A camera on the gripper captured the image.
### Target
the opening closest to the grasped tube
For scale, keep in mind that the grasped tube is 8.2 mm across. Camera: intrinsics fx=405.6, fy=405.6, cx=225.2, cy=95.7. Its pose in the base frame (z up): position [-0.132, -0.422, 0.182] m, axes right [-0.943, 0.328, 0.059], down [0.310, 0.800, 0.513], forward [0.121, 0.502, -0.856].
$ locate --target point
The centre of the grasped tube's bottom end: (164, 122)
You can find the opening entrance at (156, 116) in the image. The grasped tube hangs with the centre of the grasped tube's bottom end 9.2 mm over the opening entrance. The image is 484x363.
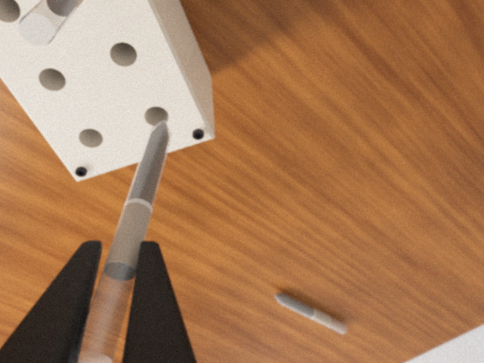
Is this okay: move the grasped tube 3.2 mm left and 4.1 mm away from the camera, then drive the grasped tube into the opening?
Not yet. Swing the grasped tube's tail end 6° right and 5° toward the camera, pivoting on its tip. Then make that move, and guide it straight in.
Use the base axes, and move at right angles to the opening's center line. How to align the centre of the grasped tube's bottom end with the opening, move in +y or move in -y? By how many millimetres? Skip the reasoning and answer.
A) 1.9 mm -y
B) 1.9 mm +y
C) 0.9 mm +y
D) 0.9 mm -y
B
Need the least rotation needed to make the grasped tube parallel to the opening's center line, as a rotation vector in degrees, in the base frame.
[1, -8, 0]
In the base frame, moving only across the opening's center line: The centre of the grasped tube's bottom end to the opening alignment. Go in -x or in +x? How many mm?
+x, 4.8 mm
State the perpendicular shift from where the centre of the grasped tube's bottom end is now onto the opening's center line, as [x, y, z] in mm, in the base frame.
[4.8, 1.9, 0.0]
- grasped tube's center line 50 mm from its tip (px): (130, 234)
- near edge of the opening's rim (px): (158, 106)
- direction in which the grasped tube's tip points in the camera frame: [0.06, -0.57, 0.82]
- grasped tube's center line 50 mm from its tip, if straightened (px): (151, 226)
